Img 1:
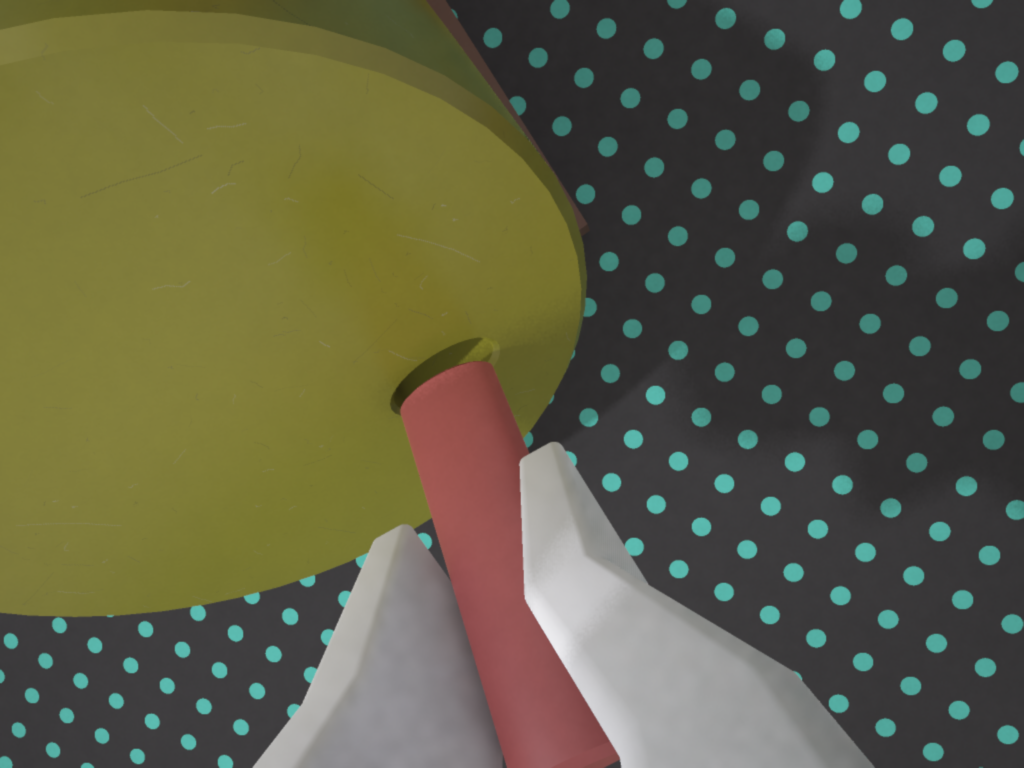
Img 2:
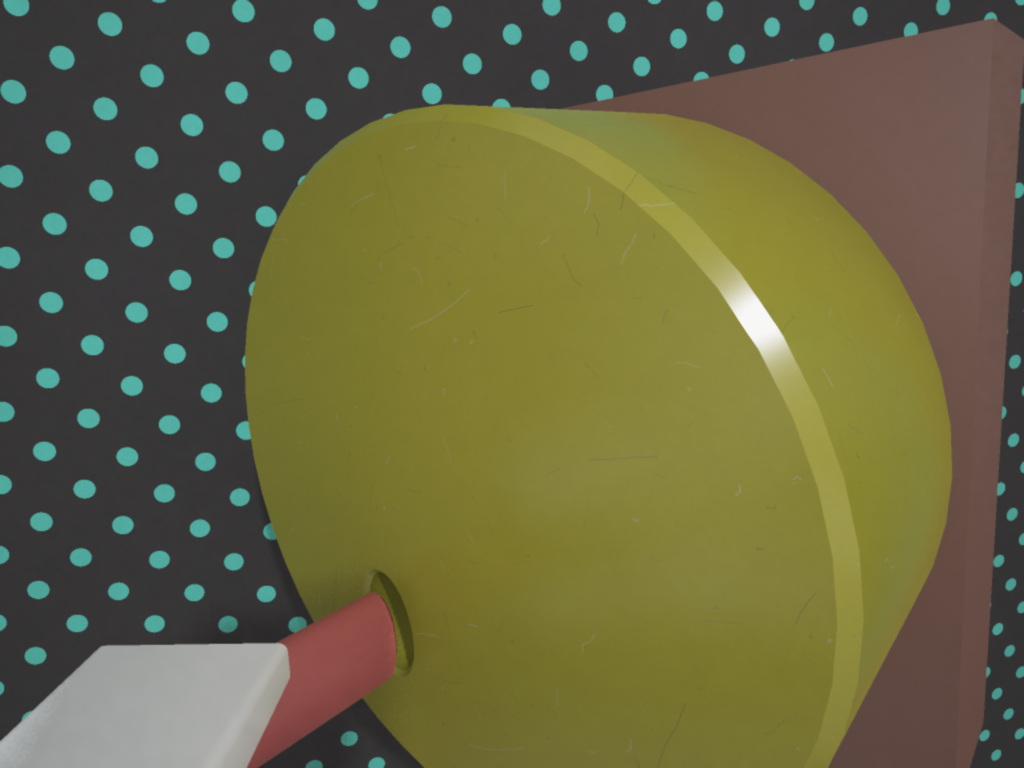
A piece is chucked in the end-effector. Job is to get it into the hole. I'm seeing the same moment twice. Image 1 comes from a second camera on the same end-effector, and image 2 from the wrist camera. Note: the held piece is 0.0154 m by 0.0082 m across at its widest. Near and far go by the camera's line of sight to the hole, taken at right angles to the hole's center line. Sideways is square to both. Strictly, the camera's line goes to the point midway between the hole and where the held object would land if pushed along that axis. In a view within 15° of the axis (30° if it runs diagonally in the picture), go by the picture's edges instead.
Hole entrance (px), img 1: [445, 378]
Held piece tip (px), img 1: [444, 385]
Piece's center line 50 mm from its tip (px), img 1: [570, 737]
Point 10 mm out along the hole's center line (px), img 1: [468, 429]
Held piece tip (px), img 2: [383, 634]
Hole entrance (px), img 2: [387, 623]
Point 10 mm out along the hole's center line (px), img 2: [337, 656]
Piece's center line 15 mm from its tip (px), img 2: [303, 682]
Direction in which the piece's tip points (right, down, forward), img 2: [0.62, -0.20, 0.76]
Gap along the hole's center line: 2.3 mm
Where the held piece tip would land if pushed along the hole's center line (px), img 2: [394, 627]
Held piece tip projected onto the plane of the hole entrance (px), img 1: [439, 373]

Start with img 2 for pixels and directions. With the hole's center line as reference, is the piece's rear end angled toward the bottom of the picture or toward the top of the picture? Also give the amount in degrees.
Up, 1°

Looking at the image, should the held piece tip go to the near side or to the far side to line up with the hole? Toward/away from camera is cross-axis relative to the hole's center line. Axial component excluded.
Far side

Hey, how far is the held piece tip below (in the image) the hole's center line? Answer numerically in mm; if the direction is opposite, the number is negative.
1.0

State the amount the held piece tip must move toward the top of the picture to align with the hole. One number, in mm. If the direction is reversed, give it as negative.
1.0

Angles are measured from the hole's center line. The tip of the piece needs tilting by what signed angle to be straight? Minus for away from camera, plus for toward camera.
+4°

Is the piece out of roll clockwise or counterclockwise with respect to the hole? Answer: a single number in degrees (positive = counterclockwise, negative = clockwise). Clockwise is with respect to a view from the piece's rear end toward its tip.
-4
